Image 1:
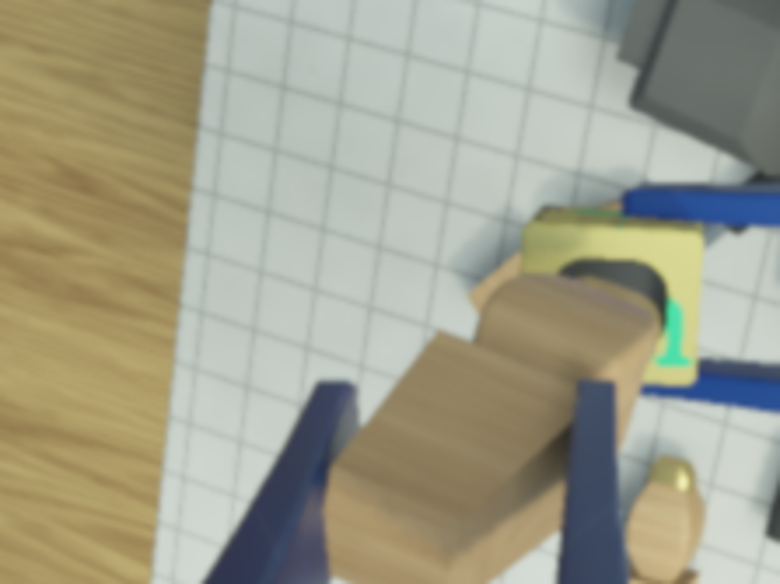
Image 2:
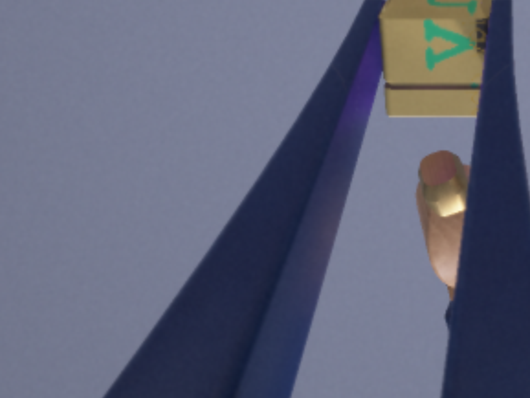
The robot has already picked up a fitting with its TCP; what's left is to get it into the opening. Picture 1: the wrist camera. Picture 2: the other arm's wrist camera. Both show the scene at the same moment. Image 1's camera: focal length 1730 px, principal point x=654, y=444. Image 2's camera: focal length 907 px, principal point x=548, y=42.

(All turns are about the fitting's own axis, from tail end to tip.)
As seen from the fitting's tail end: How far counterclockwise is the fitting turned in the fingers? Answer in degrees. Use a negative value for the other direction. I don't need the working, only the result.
-16
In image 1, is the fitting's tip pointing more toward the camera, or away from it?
away
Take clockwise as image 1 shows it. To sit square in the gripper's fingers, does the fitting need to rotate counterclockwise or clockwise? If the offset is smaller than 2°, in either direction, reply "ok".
counterclockwise
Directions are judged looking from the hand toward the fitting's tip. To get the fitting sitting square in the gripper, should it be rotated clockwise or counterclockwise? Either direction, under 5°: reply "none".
counterclockwise
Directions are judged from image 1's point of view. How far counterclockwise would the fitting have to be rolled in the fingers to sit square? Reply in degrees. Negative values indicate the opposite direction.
16
